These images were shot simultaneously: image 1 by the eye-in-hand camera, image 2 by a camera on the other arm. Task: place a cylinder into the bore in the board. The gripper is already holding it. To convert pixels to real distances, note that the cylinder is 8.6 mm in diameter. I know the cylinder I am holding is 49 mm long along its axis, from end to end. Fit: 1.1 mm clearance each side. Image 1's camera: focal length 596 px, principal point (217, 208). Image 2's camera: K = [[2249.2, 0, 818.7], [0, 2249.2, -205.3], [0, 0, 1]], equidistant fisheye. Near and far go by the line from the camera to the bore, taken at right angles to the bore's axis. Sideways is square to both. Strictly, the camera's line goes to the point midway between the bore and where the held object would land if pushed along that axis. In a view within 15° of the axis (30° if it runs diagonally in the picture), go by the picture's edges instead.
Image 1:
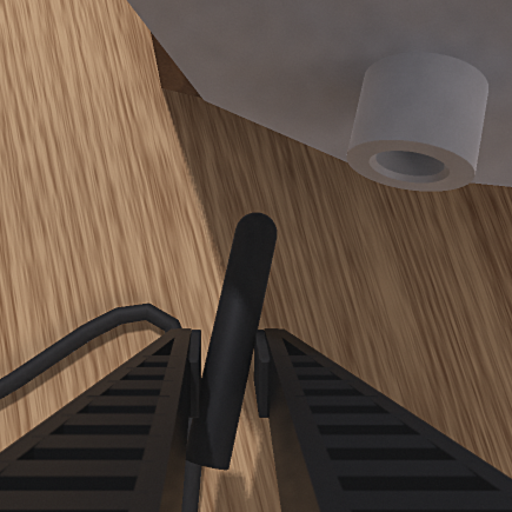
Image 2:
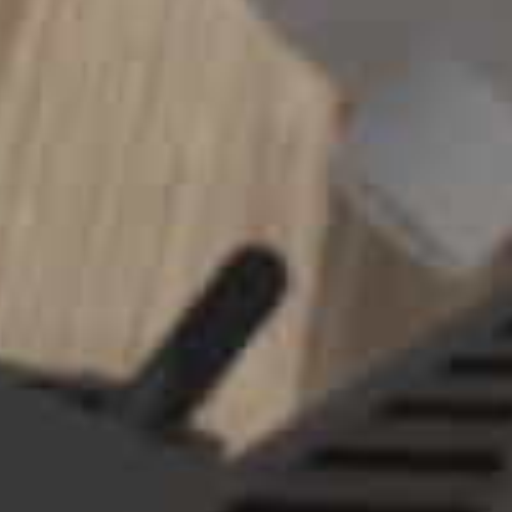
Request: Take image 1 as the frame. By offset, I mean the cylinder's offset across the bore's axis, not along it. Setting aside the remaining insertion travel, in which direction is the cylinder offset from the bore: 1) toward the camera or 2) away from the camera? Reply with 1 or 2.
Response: 2
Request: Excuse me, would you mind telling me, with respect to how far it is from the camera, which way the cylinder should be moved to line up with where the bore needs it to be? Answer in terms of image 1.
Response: Nearer the camera
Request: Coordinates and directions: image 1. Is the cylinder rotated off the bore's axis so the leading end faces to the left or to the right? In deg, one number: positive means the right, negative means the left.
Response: -2
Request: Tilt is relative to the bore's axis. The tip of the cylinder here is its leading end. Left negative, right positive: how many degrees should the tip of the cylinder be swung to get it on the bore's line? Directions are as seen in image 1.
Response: 2°
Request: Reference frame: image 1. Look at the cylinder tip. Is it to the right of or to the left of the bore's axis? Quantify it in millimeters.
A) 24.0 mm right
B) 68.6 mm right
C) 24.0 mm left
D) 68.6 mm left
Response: C
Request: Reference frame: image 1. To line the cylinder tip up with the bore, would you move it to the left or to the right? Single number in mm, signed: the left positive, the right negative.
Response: -24.0
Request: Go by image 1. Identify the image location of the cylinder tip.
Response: (260, 213)
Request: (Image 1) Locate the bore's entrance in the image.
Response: (408, 167)
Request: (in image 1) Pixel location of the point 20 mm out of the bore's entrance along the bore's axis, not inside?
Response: (385, 286)
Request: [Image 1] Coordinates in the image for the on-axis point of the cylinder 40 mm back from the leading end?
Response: (216, 414)
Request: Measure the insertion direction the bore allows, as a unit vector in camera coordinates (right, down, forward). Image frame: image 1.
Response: [0.26, -0.93, 0.26]
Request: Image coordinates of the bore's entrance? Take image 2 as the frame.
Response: (395, 219)
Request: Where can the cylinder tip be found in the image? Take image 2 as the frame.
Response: (276, 252)
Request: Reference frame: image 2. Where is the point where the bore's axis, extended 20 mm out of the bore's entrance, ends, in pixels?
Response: (275, 363)
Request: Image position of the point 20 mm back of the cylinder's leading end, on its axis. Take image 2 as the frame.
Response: (174, 382)
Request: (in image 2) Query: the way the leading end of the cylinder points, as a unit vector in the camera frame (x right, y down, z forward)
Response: [0.54, -0.71, 0.45]
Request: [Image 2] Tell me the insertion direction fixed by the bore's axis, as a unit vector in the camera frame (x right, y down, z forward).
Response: [0.57, -0.70, 0.43]
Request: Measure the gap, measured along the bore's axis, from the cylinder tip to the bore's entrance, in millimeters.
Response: 6.3 mm
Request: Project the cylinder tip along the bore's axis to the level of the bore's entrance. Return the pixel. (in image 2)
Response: (309, 212)
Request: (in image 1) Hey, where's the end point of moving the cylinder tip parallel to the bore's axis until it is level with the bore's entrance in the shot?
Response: (267, 185)
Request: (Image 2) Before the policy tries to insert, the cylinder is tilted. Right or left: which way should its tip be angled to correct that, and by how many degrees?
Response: Right, 2 degrees
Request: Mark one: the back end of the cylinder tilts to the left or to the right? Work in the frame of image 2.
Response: right
